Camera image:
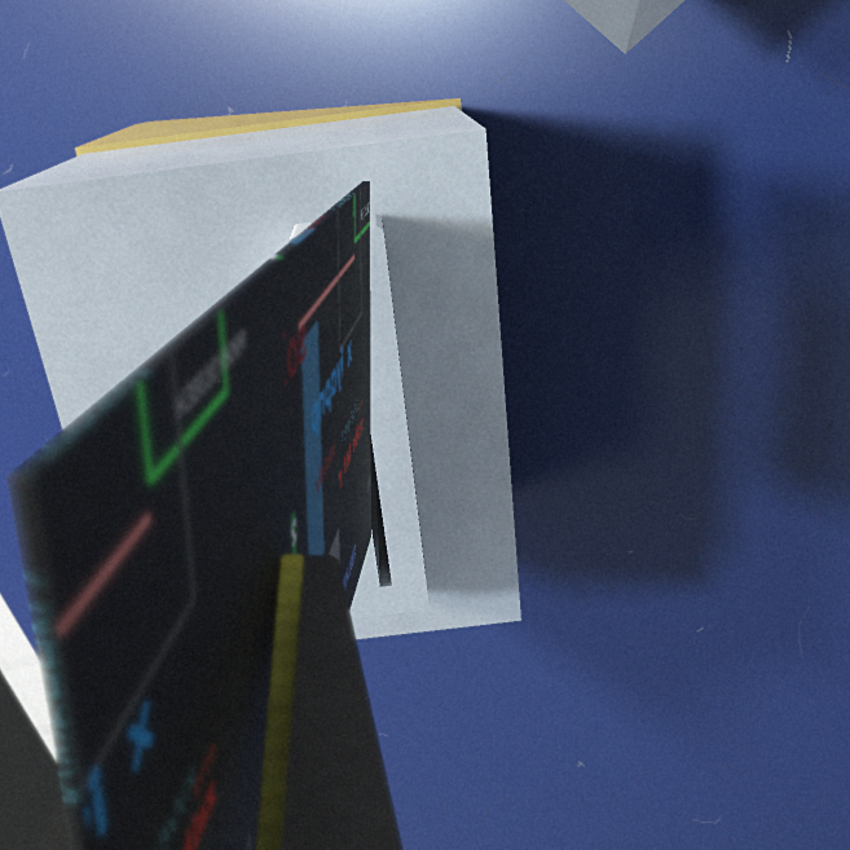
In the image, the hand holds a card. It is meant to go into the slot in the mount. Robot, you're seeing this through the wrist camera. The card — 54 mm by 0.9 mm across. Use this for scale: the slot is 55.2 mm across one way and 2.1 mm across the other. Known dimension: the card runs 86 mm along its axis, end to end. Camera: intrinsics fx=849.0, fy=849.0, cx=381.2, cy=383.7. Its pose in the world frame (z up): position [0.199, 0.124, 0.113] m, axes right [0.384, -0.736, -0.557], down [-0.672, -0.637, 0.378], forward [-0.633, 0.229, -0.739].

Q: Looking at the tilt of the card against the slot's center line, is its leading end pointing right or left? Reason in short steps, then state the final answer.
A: Leading end at [367, 372]
50 mm back along its center line: [280, 565]
If it were straight, that would be at [372, 578]
The difference has a component of 92.4 px left
At about 11.26 px/mm, that's 92.4 / 11.26 = 8.2 mm
Its back end leans asin(8.2 / 50) = 9° that way, so its leading end points right
Answer: right

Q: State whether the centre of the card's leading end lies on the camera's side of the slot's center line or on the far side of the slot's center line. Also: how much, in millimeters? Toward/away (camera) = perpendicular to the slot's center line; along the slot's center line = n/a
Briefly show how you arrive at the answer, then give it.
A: Leading end at [367, 372], slot at [365, 441]
Gap along the axis ≈ 6.9 mm
Pushed straight in, it lands at [367, 356]
Its miss has a component of 85.1 px towards the camera
Scale that way ≈ 5.96 px/mm
Offset = 85.1 / 5.96 = 14.3 mm
Answer: camera's side, 14.3 mm

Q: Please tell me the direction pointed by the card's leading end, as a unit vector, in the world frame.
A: [-0.29, 0.33, -0.90]

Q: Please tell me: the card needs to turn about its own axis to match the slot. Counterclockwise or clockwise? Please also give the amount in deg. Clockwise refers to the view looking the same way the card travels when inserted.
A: counterclockwise, 7°

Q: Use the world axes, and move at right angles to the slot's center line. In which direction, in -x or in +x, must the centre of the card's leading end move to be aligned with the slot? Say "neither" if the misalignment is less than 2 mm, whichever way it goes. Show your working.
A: Move right ≈ -0.6 mm, along [0.38, -0.72, -0.58]
Move away from the camera ≈ 14.3 mm, along [-0.86, -0.51, 0.06]
x: -0.6 × 0.38 + 14.3 × -0.86 = -12.5 mm
Answer: -x

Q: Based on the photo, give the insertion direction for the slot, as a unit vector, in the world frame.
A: [-0.34, 0.47, -0.81]

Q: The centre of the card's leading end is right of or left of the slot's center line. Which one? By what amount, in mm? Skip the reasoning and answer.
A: right, 0.6 mm

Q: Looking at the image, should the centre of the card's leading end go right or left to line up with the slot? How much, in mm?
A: left, 0.6 mm

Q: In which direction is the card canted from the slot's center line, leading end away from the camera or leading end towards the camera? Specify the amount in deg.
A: away, 1°

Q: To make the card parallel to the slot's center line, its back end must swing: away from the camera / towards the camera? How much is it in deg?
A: away, 1°

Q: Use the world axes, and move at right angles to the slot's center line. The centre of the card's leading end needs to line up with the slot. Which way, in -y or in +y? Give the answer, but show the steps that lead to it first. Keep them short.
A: Move right ≈ -0.6 mm, along [0.38, -0.72, -0.58]
Move away from the camera ≈ 14.3 mm, along [-0.86, -0.51, 0.06]
y: -0.6 × -0.72 + 14.3 × -0.51 = -6.9 mm
Answer: -y

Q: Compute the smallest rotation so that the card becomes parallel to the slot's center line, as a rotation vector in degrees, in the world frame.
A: [9, 4, -1]
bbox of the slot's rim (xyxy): [334, 272, 391, 585]
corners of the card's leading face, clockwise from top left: [363, 191], [370, 191], [371, 528], [365, 528]
